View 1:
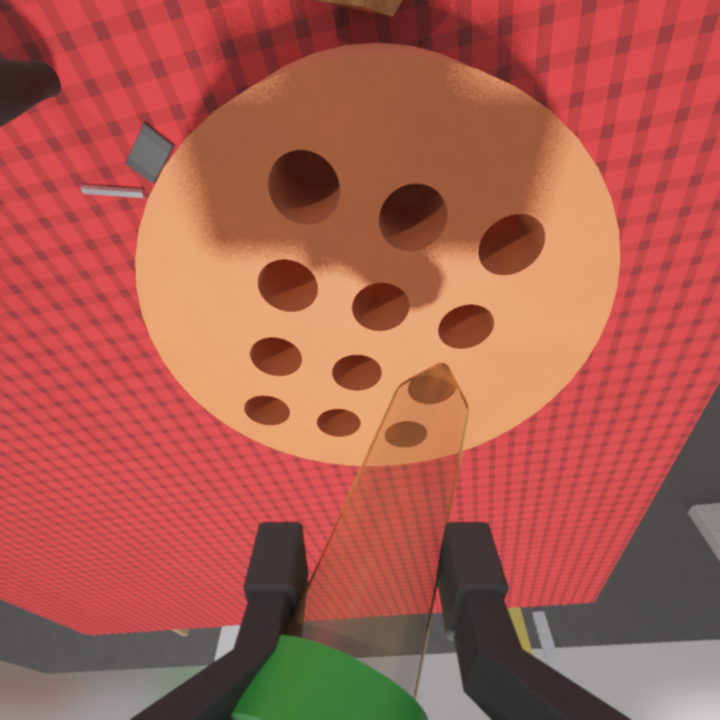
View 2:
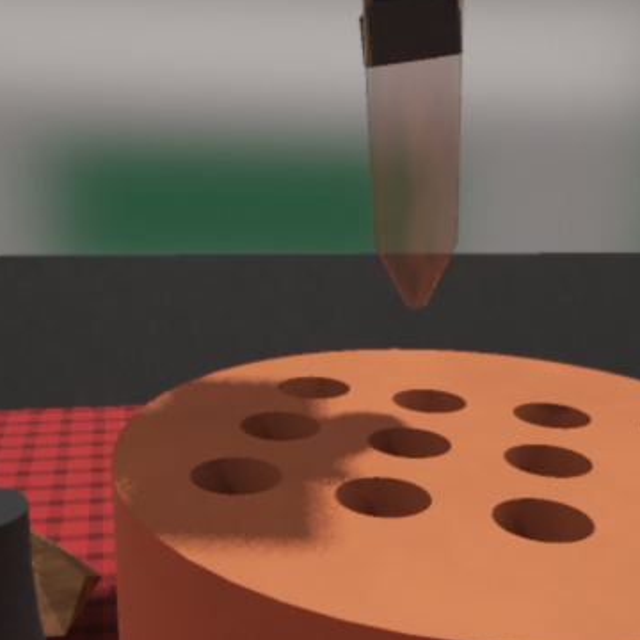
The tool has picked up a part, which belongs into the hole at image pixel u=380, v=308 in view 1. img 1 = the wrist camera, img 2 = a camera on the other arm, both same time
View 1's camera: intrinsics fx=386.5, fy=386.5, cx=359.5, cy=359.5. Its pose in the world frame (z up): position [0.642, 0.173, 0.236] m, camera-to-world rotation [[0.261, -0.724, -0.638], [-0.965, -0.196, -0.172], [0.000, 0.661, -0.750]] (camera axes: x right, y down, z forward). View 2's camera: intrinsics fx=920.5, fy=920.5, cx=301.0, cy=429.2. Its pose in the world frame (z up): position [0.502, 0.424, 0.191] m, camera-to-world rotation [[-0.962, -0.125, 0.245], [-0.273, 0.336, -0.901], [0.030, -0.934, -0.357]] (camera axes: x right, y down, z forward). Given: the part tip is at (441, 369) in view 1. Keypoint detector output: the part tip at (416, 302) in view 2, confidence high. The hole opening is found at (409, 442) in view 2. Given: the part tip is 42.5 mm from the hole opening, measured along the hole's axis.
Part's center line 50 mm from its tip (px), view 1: (413, 458)
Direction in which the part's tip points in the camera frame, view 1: [0.34, -0.53, 0.78]
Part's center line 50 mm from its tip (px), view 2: (414, 166)
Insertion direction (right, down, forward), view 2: [-0.03, 0.93, 0.36]
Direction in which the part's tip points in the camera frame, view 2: [0.09, 0.76, 0.65]
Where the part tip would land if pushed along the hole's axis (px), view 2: (407, 418)
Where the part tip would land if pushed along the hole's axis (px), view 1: (428, 310)
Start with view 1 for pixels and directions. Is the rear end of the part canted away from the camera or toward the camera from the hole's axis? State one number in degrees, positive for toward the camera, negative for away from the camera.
10.9
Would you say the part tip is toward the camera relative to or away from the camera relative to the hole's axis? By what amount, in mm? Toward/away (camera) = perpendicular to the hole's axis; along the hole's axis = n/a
Away, 6.2 mm
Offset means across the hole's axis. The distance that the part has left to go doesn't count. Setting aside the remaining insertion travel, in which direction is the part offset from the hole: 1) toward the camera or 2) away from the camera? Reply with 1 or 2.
2
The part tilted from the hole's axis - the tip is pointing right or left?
Right
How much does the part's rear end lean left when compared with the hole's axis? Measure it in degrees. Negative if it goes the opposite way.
18.0
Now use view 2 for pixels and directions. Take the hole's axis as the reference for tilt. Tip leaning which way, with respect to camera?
Away from the camera.
